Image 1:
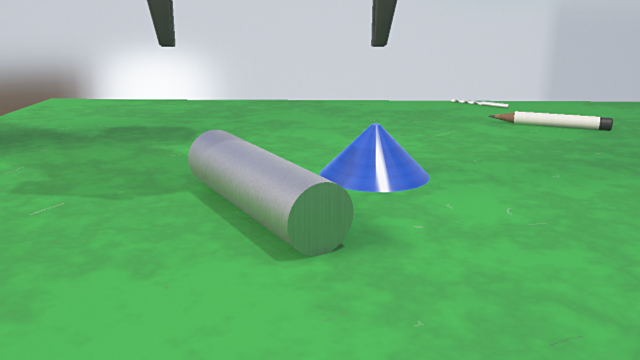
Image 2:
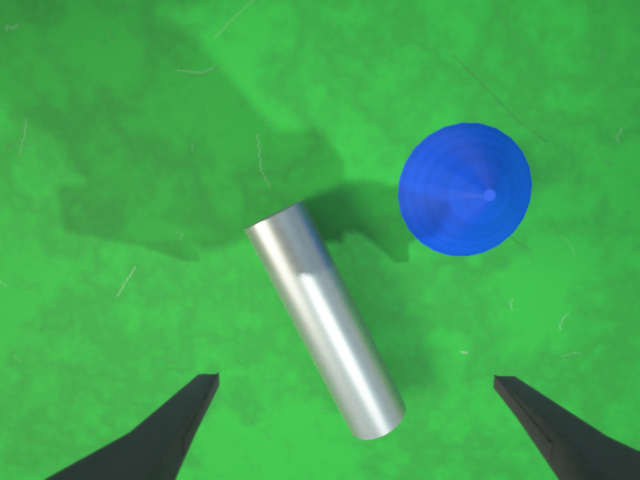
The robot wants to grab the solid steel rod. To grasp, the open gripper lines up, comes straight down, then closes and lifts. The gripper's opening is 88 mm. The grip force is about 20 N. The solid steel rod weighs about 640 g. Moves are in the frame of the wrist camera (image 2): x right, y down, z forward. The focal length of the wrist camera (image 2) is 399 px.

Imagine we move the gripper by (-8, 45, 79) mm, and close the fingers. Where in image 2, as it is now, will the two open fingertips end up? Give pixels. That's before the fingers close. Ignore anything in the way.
(242, 412) and (411, 413)

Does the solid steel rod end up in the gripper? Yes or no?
No

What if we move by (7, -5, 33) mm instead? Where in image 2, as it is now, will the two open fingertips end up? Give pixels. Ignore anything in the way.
(256, 338) and (473, 339)

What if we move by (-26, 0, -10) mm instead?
(123, 390) and (419, 393)

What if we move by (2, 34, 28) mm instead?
(241, 440) and (467, 443)

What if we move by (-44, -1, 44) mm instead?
(144, 341) and (347, 343)
